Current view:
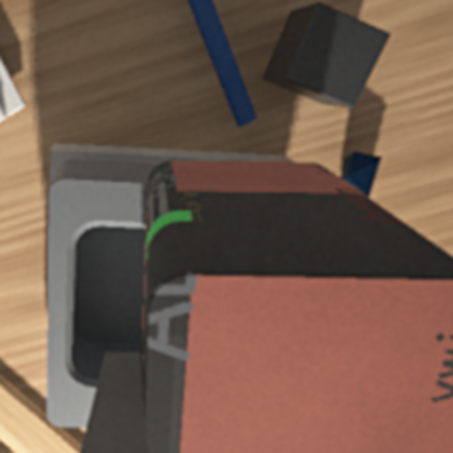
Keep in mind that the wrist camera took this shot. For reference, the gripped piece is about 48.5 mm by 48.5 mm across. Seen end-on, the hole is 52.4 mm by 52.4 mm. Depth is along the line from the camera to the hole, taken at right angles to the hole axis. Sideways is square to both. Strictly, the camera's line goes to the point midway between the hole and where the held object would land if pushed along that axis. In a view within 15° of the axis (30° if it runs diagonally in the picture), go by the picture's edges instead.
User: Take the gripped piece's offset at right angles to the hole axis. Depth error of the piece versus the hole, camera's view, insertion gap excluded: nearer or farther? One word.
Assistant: nearer

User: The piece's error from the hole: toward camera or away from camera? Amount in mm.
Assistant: Toward camera, 13 mm.

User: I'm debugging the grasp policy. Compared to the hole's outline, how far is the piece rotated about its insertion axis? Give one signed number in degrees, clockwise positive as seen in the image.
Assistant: -3°

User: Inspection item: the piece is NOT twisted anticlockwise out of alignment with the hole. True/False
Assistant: False

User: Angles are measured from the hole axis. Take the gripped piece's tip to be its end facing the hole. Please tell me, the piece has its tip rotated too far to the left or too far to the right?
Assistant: Too far to the right.

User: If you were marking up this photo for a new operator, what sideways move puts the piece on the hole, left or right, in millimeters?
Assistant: Left, 28 mm

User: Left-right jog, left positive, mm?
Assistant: 28 mm

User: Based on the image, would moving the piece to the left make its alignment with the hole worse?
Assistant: No
